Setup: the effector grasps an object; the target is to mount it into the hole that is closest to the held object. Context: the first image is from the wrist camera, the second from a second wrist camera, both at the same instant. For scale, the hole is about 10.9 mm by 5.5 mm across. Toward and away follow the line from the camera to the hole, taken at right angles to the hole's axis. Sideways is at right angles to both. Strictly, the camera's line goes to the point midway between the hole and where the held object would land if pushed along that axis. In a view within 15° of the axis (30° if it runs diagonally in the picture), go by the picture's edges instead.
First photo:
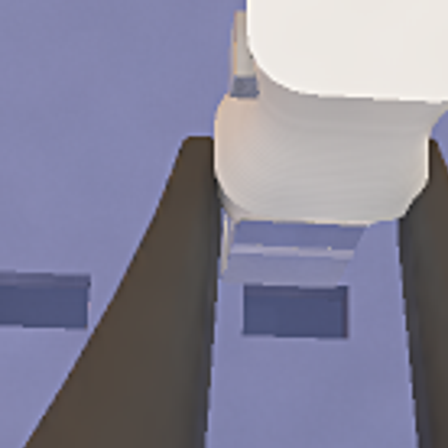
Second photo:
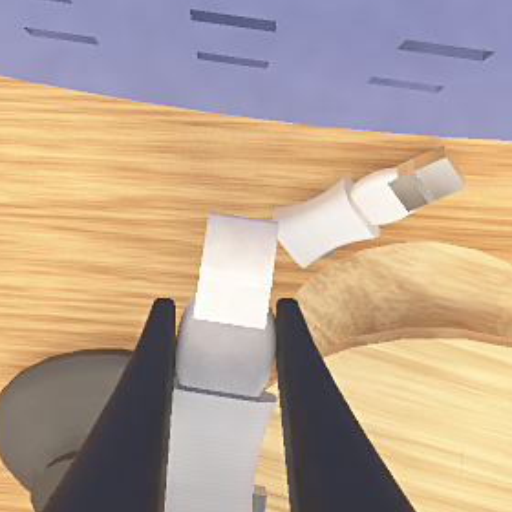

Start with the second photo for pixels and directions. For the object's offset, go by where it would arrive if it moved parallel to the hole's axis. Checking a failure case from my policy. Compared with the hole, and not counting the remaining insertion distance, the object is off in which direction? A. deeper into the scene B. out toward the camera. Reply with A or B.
B
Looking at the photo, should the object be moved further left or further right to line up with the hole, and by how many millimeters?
Further left, 5.0 mm
